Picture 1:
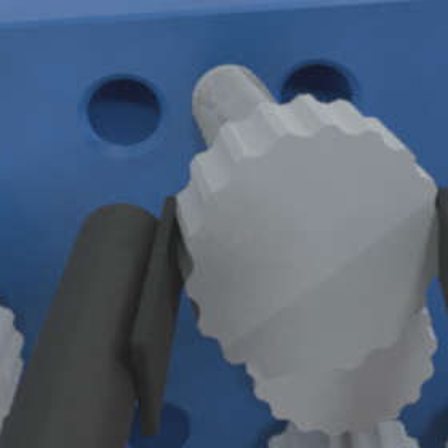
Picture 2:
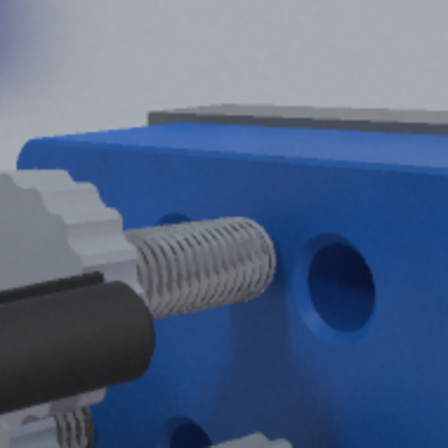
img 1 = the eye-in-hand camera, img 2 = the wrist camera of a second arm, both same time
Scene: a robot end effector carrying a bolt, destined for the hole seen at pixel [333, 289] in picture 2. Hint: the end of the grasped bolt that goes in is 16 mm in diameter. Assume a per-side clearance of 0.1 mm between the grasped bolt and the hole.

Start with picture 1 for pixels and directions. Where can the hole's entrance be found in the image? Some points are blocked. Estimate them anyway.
(317, 102)
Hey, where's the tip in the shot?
(227, 98)
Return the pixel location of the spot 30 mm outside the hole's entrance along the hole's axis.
(337, 173)
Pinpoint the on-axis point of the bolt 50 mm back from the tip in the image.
(293, 210)
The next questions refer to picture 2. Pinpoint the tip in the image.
(243, 258)
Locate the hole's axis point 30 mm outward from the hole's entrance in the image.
(206, 319)
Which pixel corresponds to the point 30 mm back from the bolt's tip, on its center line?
(139, 275)
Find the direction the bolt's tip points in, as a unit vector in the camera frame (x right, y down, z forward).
[0.63, -0.06, 0.77]
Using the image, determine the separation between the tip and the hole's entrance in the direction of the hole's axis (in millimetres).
3.4 mm
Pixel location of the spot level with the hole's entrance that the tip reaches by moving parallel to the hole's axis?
(256, 255)
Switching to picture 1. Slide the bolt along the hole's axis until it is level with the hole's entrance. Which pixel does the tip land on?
(227, 92)
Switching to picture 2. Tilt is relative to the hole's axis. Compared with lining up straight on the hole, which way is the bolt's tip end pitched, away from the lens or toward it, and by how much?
Away from the lens, 12°
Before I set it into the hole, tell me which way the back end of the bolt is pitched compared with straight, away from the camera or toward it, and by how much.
Toward the camera by 12°
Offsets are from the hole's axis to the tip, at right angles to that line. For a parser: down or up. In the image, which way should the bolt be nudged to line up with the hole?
down
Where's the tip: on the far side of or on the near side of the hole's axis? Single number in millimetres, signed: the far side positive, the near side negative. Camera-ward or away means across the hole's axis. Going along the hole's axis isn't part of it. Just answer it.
17.9
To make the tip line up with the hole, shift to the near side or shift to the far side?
Near side
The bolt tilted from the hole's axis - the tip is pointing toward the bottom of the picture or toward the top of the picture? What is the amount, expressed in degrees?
Down, 1°
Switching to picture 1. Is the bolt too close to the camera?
Yes.
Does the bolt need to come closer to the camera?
No.
